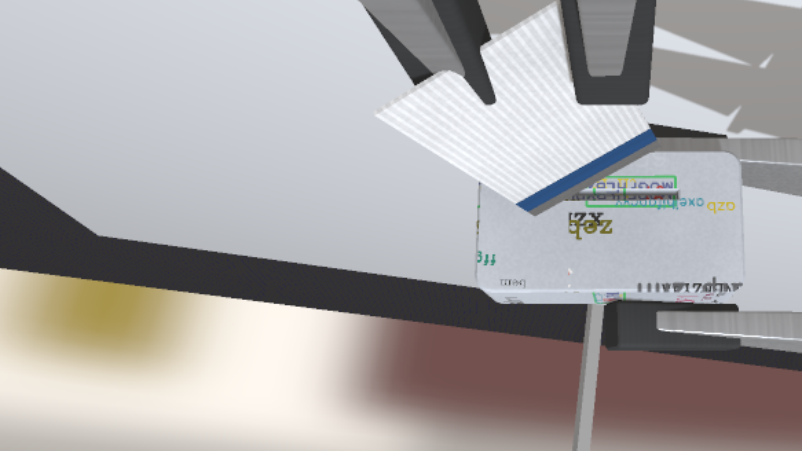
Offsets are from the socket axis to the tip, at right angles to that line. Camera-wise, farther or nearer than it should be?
Farther

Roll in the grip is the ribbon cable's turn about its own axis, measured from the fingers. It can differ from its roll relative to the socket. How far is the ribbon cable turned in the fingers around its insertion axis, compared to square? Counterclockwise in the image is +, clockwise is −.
26°

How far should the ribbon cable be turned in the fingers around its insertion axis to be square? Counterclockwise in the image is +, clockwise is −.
-26°

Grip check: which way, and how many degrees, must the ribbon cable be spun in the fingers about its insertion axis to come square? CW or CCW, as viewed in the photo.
CW 26°

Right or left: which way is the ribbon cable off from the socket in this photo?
It's off to the left.

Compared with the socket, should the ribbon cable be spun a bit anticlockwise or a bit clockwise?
clockwise

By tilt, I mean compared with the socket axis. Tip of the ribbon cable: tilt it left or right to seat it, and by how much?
Left by 14°

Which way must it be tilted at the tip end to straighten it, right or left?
left

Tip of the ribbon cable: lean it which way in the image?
Left
